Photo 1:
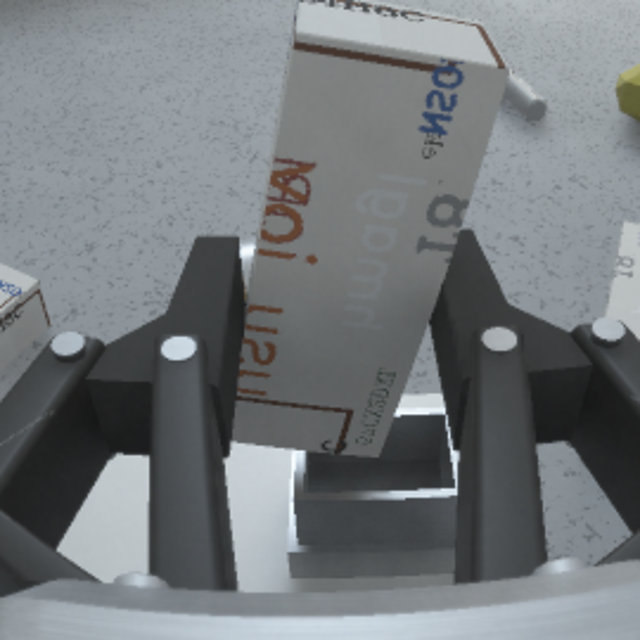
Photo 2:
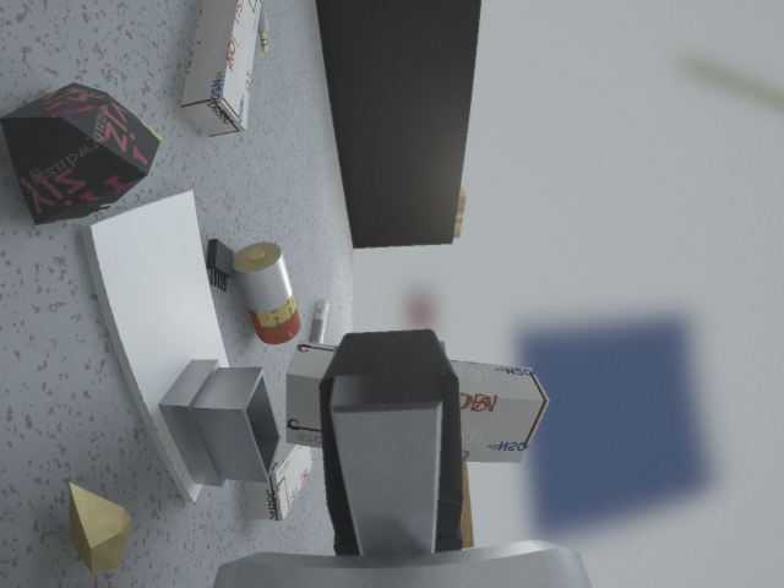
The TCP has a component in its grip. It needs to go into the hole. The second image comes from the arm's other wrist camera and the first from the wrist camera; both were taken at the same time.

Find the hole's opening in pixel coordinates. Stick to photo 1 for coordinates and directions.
(377, 452)
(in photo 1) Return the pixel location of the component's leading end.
(303, 414)
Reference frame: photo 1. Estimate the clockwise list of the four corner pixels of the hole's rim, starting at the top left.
(305, 417), (444, 413), (455, 487), (303, 492)
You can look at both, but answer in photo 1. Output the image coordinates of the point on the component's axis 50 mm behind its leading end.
(357, 198)
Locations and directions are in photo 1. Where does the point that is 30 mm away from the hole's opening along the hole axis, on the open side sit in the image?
(381, 348)
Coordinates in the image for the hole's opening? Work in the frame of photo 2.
(264, 425)
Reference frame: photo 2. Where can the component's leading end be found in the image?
(291, 392)
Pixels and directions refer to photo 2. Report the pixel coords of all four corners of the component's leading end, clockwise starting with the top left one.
(298, 340), (296, 406), (285, 442), (285, 373)
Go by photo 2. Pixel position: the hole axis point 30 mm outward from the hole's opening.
(351, 425)
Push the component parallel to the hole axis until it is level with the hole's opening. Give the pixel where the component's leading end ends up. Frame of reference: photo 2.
(254, 392)
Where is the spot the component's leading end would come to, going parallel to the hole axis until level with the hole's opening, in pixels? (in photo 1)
(306, 453)
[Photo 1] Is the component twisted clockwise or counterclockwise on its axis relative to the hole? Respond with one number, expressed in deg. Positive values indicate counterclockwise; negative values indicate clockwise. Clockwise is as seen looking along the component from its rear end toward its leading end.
+1
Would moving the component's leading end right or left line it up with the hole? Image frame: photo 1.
Right
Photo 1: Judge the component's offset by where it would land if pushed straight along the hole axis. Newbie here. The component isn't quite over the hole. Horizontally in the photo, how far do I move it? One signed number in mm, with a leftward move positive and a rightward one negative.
-14.2 mm
